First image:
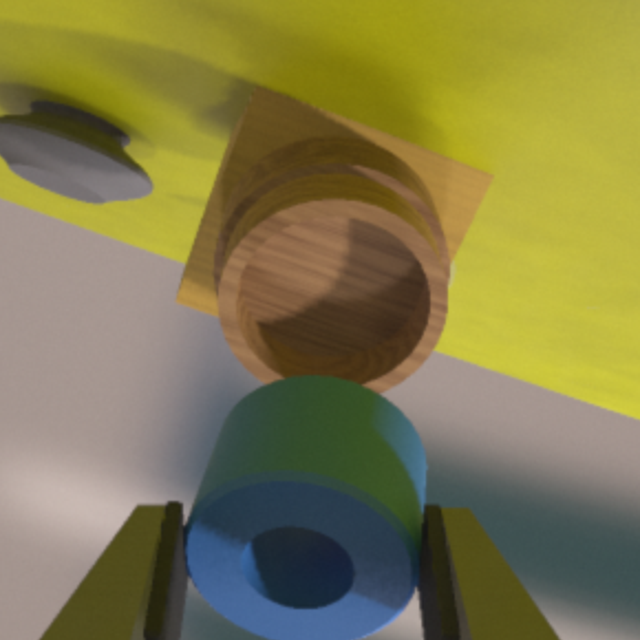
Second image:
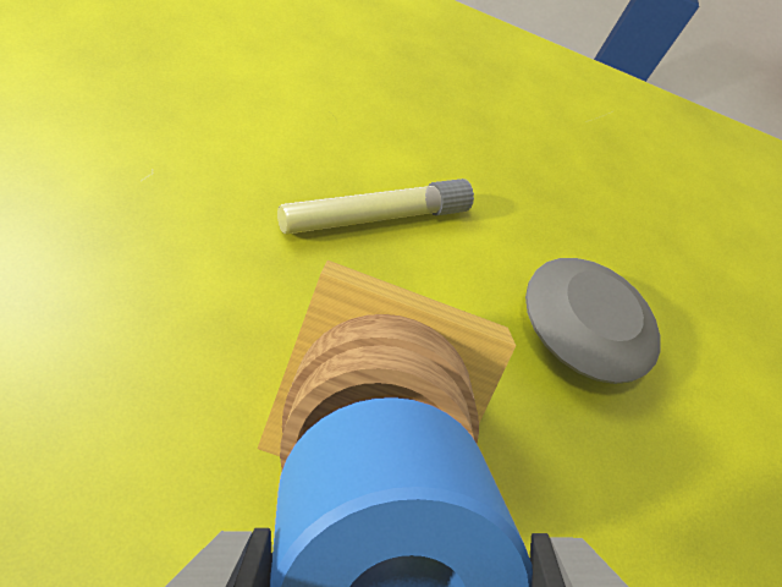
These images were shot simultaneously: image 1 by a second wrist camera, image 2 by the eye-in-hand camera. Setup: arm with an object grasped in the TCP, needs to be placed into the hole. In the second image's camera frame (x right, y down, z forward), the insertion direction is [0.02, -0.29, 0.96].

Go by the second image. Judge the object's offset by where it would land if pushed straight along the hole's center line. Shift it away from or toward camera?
Away
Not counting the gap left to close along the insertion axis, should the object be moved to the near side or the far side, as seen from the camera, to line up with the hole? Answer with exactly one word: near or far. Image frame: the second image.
far
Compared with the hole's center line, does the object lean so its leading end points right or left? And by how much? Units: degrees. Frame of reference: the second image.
left, 8°
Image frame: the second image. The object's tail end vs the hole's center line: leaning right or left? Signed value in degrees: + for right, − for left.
8
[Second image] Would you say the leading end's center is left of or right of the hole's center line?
right
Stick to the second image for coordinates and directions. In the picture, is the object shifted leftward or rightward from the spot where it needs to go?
It's shifted rightward.
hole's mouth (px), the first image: (333, 306)
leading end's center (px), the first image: (320, 464)
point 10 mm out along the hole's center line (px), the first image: (334, 333)
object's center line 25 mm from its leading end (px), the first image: (298, 566)
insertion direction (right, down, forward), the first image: [0.00, -0.43, 0.90]
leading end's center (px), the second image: (384, 493)
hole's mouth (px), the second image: (377, 459)
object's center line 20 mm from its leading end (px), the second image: (399, 578)
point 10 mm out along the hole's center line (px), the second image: (375, 485)
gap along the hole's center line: 31.6 mm
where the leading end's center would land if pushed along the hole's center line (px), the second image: (389, 407)
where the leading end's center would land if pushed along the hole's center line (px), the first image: (319, 364)
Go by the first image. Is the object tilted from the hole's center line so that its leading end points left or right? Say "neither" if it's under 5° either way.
right
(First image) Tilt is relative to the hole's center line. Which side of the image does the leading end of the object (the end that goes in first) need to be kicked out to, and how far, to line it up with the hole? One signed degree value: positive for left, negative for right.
8°
